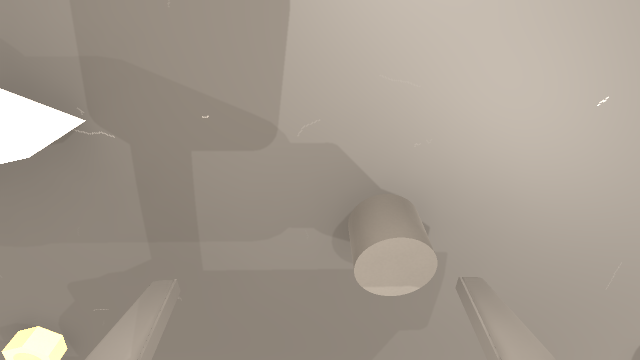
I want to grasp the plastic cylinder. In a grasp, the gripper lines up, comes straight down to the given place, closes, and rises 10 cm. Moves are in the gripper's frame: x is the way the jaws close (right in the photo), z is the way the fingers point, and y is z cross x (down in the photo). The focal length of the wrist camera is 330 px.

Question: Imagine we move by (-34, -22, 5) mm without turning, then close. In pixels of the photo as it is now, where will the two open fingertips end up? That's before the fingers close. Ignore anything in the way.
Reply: (61, 225) and (360, 222)

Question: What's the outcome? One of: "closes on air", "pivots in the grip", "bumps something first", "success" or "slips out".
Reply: bumps something first
